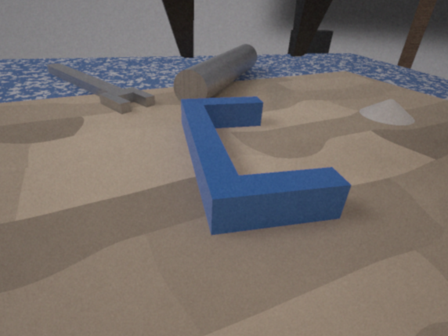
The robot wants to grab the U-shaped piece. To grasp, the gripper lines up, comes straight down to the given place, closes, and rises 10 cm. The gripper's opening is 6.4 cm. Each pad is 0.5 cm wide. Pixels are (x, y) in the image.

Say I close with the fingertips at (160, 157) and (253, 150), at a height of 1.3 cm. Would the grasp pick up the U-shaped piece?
Yes
